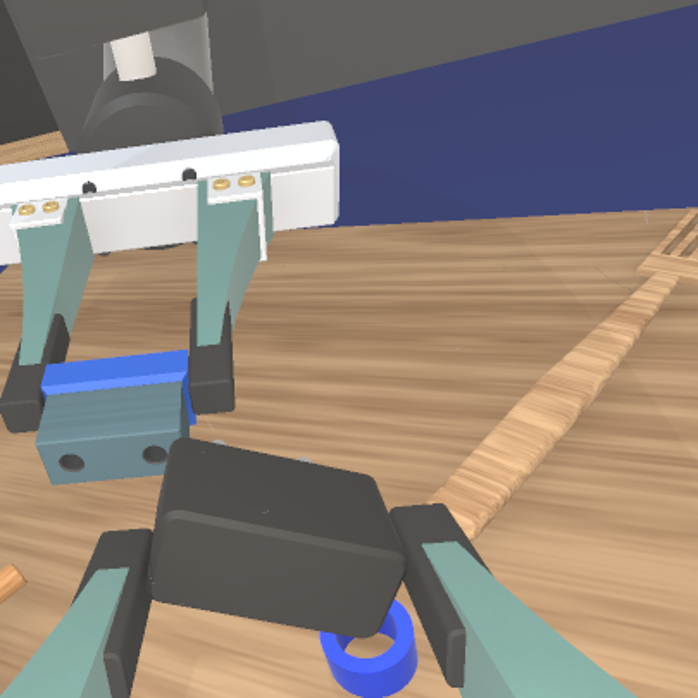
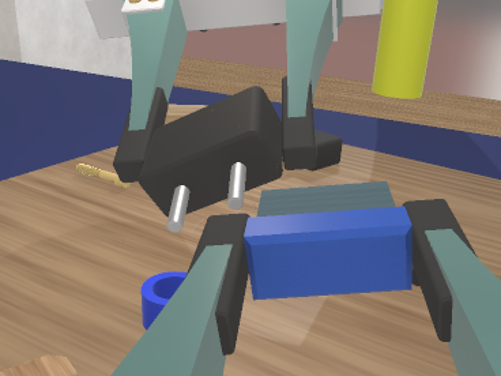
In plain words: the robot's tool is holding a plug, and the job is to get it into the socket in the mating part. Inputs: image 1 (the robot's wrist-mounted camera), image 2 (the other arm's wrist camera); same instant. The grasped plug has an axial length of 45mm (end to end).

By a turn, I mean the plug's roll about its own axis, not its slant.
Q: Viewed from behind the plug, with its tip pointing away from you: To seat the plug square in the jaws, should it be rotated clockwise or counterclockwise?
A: Counterclockwise

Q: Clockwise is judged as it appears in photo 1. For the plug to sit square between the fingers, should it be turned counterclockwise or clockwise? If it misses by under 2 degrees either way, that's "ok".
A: Counterclockwise

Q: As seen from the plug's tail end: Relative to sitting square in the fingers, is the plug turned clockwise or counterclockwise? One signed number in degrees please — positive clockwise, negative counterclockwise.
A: 19

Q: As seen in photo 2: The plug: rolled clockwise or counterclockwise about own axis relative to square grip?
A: Counterclockwise
